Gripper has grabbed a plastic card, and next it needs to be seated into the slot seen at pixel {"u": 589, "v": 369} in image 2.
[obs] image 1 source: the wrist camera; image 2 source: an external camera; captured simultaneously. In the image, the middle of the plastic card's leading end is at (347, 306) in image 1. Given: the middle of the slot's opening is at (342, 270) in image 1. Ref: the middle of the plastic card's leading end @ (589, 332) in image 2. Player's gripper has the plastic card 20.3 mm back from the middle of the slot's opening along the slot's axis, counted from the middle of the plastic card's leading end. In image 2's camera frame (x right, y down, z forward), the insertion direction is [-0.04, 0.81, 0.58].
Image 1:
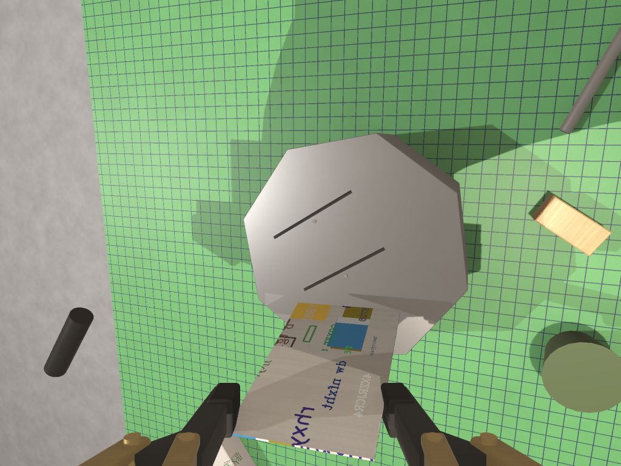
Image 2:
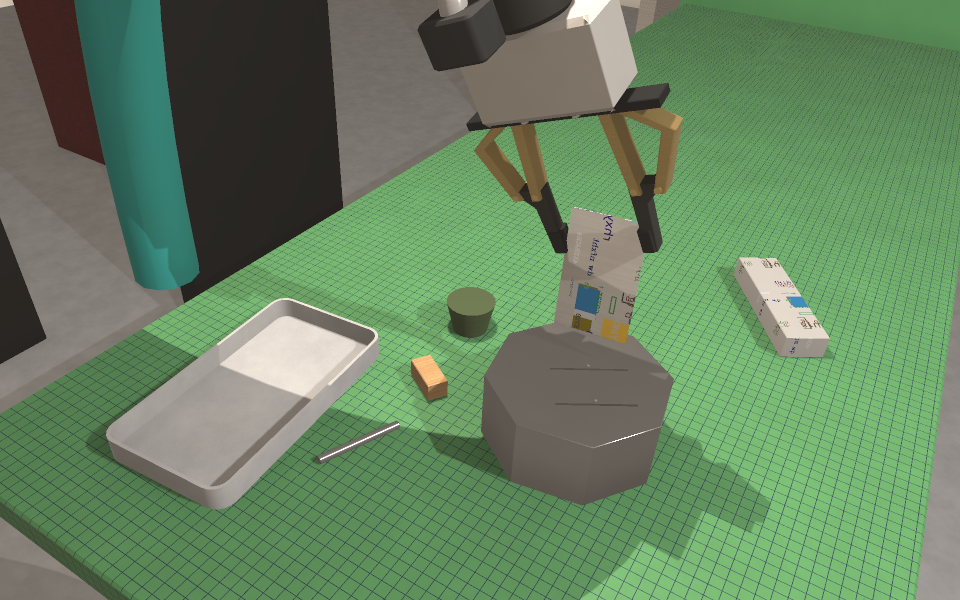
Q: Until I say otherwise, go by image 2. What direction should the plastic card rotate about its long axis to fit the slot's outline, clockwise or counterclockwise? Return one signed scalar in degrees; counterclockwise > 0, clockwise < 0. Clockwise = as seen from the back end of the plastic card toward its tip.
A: 30
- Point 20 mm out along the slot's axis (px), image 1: (331, 280)
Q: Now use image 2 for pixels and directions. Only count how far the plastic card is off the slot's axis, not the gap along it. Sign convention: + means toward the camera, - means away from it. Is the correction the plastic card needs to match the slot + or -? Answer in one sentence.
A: The correction is +.
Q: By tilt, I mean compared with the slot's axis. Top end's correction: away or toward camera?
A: toward
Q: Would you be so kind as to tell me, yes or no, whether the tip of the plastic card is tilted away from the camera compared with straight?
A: No
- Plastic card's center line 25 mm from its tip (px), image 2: (595, 300)
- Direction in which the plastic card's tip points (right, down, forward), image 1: [0.28, -0.40, 0.87]
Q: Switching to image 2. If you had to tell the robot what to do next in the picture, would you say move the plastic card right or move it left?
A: I'd say move it right.
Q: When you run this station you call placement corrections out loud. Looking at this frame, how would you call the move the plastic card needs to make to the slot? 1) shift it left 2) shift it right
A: 2
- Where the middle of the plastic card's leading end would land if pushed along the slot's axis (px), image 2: (585, 355)
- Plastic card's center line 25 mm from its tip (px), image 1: (336, 336)
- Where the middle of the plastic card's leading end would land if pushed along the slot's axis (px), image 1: (356, 293)
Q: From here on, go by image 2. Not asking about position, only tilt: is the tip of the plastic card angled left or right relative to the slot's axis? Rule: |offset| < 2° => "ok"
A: ok
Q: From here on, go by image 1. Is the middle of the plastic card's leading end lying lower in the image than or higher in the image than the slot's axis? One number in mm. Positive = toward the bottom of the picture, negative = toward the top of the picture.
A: 13.0
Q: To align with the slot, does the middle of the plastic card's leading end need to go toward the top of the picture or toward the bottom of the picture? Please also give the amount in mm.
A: Up, 13.0 mm
